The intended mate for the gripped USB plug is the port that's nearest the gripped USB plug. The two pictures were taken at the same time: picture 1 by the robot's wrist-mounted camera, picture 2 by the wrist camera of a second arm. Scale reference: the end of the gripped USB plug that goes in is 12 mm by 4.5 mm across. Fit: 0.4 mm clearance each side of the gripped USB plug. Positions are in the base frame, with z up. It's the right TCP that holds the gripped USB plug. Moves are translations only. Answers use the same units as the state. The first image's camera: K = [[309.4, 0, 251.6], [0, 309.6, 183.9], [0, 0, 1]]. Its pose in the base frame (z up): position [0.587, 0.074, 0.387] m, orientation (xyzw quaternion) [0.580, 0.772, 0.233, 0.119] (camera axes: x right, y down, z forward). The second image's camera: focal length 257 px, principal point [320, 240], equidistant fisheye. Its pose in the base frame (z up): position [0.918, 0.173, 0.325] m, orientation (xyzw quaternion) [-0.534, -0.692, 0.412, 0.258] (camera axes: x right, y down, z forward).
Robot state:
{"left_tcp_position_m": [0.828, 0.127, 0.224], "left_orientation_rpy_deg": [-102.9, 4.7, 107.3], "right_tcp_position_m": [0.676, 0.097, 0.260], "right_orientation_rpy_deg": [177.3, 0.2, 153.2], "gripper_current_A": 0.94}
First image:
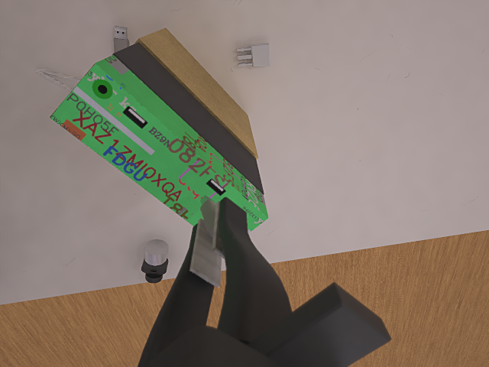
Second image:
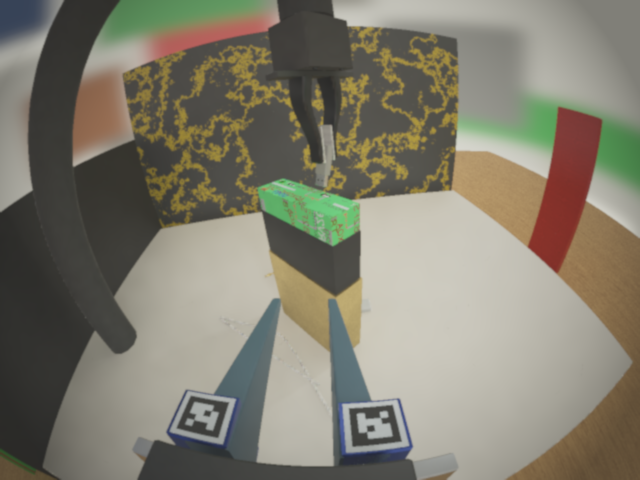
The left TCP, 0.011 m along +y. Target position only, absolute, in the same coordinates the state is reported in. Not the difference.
[0.828, 0.138, 0.224]

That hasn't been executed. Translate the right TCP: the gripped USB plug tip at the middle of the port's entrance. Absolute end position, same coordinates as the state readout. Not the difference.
[0.672, 0.099, 0.247]

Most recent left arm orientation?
[-102.9, 4.7, 107.3]
